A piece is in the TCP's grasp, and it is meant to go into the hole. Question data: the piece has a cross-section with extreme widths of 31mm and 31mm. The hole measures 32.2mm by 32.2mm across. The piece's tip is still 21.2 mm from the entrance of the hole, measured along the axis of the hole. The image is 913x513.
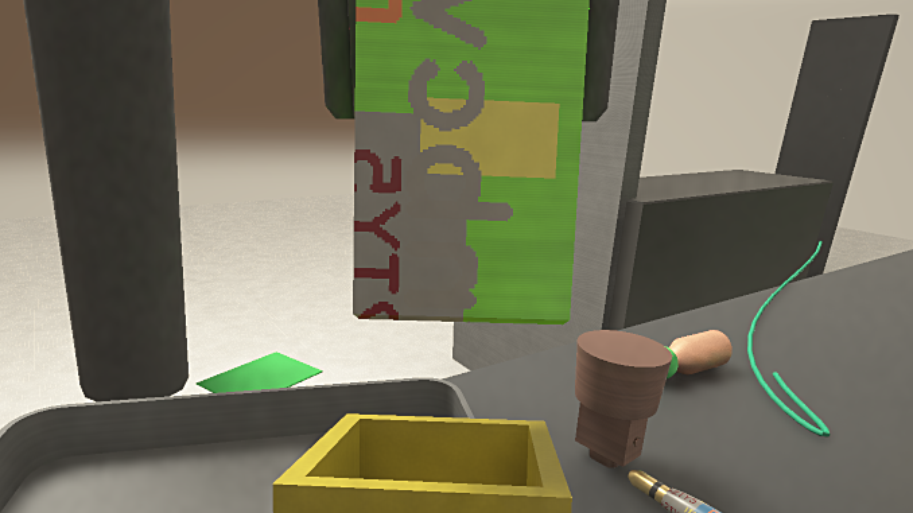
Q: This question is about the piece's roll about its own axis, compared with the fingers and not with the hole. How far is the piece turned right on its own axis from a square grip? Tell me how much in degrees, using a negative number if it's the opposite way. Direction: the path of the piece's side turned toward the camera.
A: 7
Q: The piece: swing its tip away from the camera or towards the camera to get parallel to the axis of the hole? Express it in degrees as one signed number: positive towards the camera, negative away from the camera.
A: 1
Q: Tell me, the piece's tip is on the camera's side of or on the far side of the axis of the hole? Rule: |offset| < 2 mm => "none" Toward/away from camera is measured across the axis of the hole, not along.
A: far side
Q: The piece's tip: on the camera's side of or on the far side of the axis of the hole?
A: far side
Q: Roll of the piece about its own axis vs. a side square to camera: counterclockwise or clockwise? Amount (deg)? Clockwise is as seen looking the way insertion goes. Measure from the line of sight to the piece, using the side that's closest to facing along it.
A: counterclockwise, 3°
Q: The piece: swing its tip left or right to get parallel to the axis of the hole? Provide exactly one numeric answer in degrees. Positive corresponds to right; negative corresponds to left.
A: 1
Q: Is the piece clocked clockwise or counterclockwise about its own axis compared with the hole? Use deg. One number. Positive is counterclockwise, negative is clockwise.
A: 7
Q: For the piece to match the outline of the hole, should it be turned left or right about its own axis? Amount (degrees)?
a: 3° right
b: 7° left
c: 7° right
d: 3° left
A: b
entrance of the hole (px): [434, 446]
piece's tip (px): [455, 313]
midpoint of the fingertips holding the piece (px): [463, 120]
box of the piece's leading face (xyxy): [358, 304, 562, 324]
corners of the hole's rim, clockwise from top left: [359, 418], [528, 424], [543, 487], [305, 476]
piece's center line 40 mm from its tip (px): [464, 64]
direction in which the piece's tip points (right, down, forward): [-0.03, 0.99, 0.13]
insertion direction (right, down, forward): [-0.02, 0.99, 0.11]
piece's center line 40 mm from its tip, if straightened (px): [460, 66]
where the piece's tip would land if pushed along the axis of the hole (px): [453, 435]
